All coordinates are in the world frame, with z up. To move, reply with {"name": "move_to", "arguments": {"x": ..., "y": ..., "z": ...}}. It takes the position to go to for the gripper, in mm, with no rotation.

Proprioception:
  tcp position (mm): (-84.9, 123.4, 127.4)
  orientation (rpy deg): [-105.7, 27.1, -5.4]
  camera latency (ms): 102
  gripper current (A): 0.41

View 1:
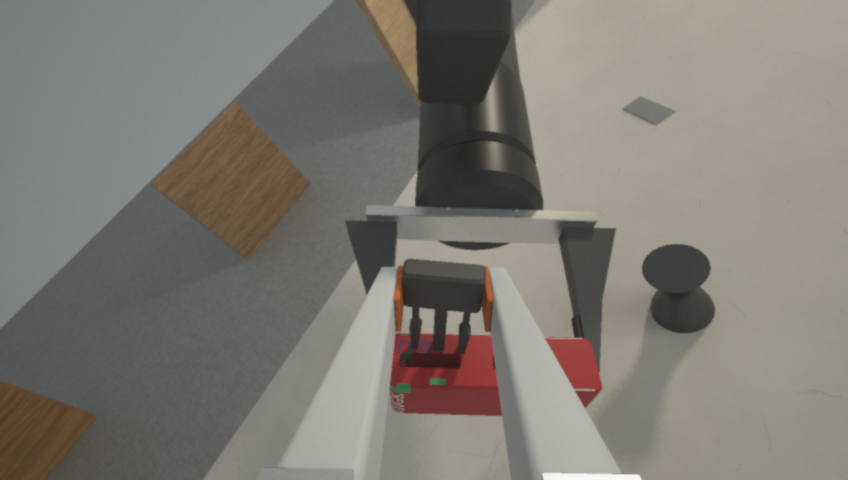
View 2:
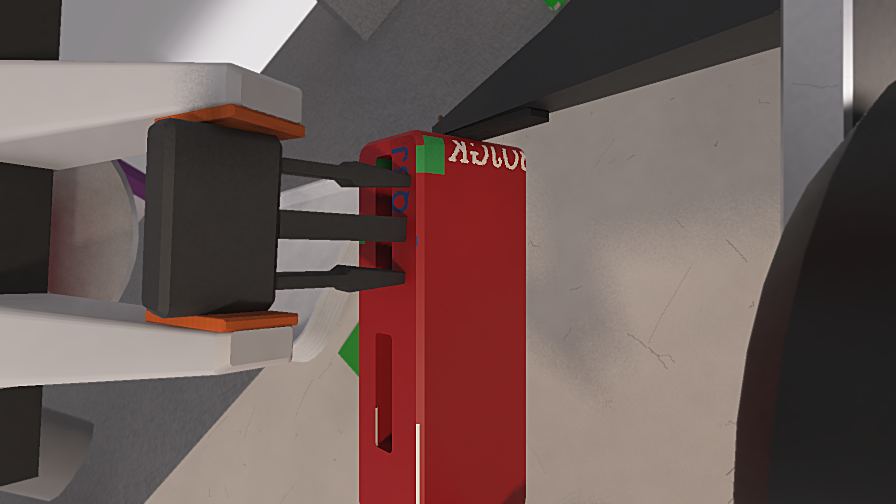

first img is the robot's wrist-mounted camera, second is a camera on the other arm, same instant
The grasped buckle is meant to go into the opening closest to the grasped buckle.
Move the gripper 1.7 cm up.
{"name": "move_to", "arguments": {"x": -84.9, "y": 123.4, "z": 144.4}}
